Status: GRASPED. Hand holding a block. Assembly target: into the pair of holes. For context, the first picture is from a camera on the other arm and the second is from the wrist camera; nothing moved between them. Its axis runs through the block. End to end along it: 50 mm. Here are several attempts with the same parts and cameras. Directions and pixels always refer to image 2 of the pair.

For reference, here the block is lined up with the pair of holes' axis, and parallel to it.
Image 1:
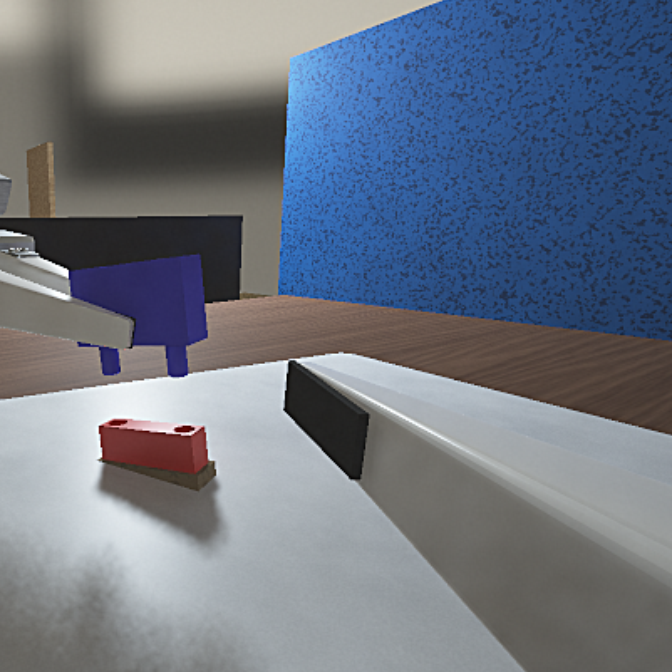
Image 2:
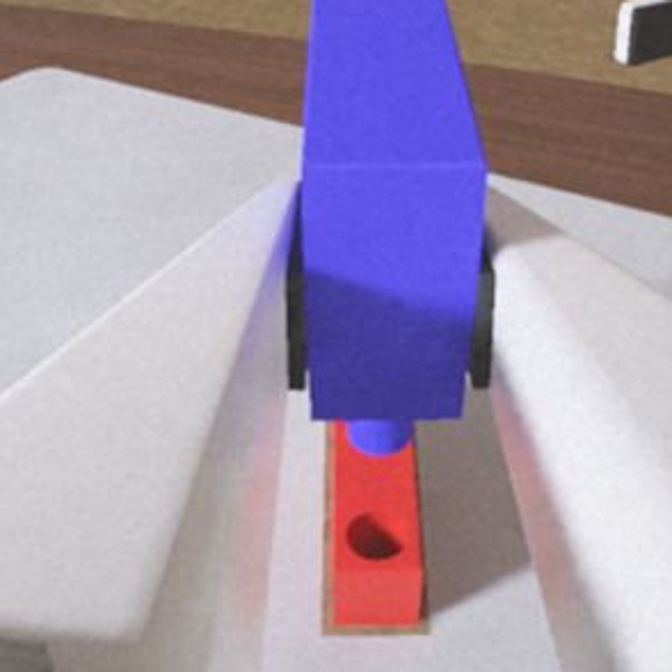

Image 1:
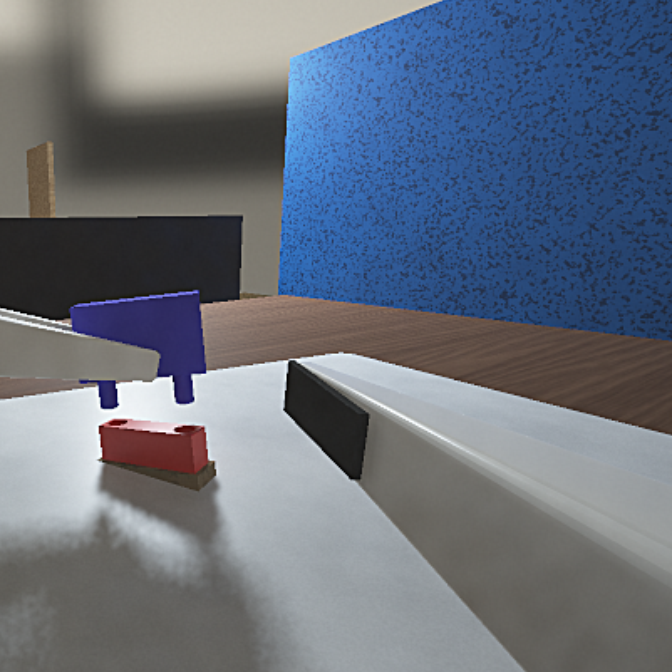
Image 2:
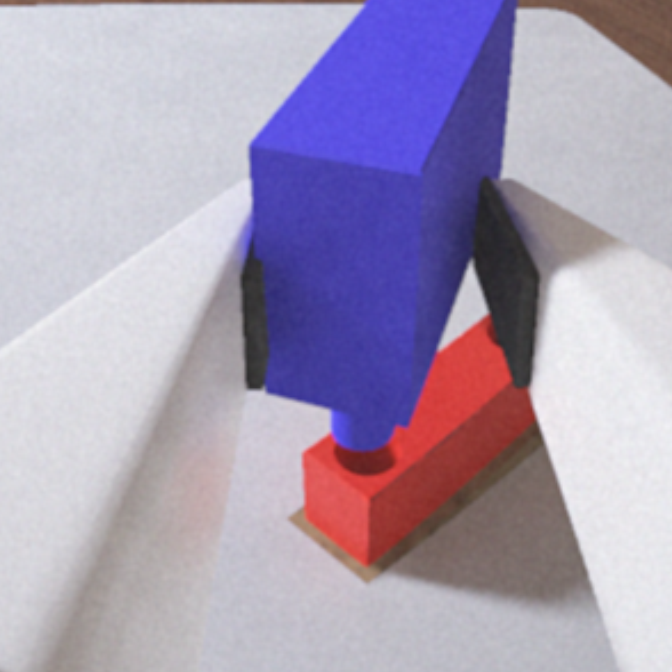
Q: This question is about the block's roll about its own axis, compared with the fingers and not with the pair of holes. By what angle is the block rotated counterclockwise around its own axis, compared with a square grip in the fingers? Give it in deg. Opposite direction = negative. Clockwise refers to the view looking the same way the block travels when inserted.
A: -19
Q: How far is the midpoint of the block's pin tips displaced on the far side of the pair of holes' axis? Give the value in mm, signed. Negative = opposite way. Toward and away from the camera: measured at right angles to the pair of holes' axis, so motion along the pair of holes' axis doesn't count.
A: 1
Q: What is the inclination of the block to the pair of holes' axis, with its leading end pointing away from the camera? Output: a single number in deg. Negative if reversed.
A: 0
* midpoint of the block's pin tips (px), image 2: x=398, y=346
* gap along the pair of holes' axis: 8 mm

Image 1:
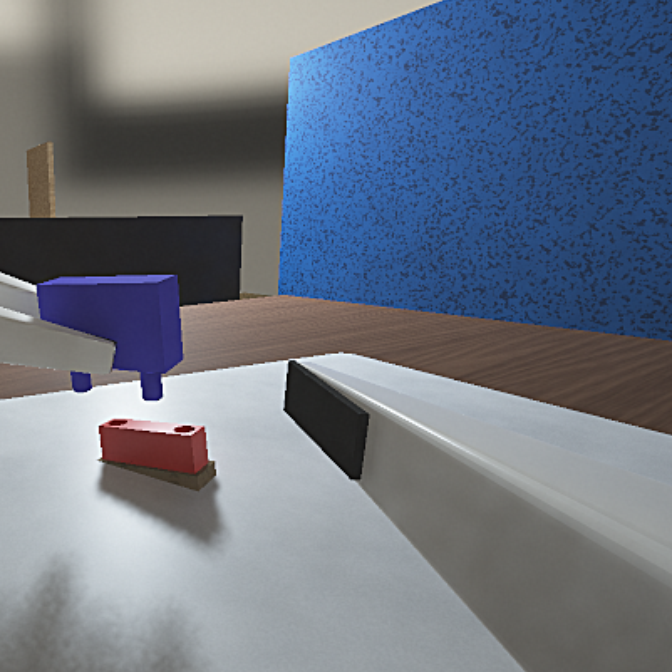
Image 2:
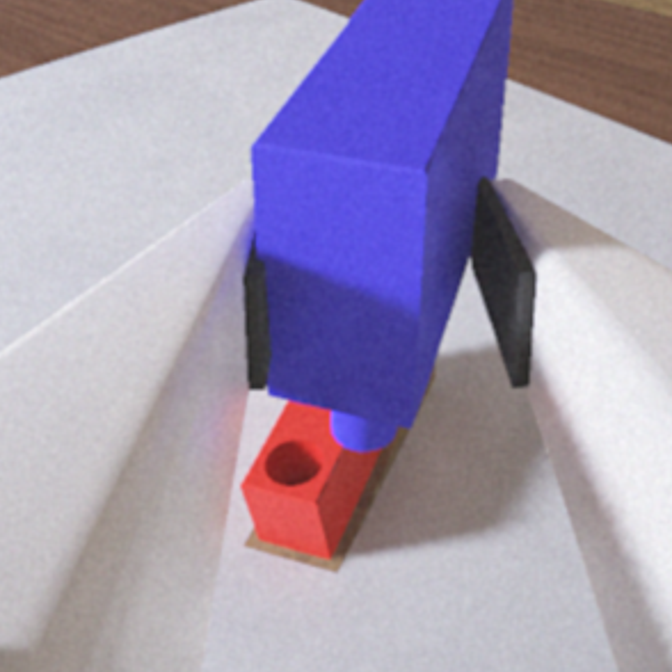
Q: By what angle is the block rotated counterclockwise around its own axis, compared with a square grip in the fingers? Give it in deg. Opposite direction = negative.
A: -18
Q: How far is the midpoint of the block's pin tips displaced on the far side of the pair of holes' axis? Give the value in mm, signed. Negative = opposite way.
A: -12
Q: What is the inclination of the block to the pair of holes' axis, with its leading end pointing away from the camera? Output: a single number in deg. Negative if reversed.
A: -2
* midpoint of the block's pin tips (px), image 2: x=398, y=346
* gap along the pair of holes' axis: 19 mm

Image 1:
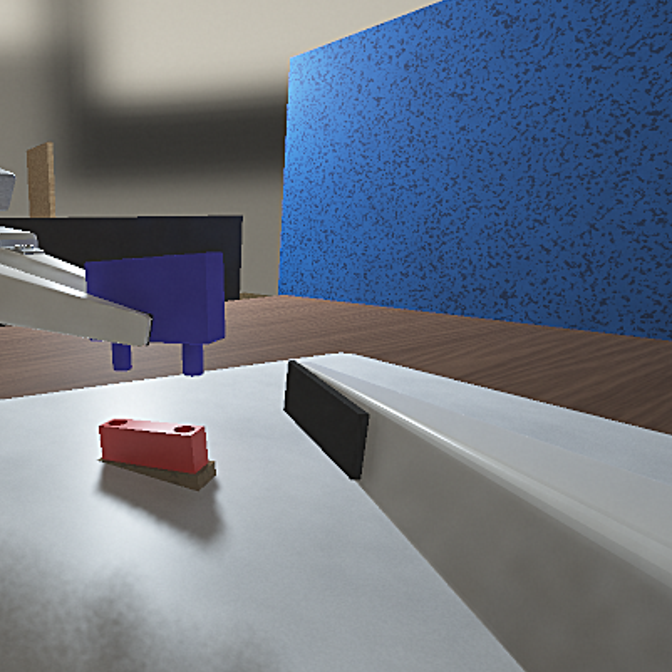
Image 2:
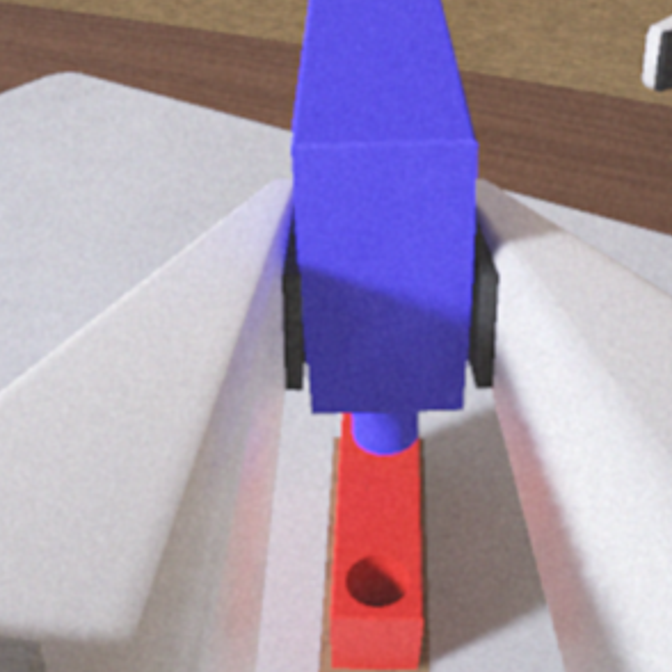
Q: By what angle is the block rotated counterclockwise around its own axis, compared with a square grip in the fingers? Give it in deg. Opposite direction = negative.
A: -1
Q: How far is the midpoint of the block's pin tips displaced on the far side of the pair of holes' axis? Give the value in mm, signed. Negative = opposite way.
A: 7
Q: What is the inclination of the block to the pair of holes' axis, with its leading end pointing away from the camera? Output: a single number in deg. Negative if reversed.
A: -3
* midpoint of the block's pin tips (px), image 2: x=383, y=349
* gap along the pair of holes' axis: 25 mm

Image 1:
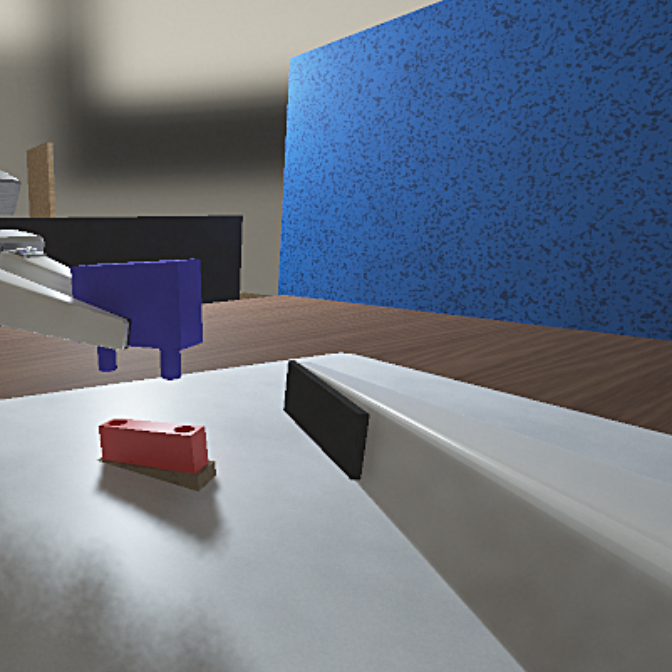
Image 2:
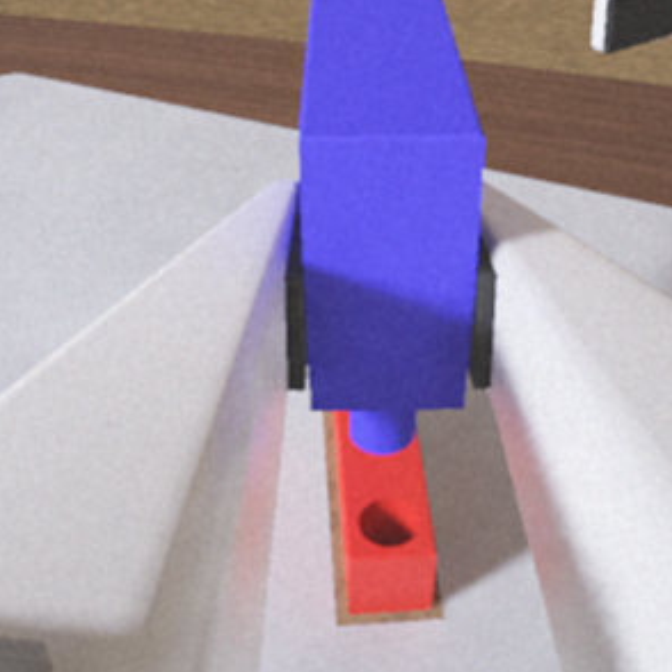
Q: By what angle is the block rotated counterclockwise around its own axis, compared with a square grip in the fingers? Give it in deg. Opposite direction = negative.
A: 0
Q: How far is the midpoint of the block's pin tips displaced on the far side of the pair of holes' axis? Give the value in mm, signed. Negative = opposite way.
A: -4
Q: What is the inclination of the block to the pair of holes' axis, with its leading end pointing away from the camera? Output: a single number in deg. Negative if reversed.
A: -4
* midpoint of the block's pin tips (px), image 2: x=378, y=350
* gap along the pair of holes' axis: 24 mm
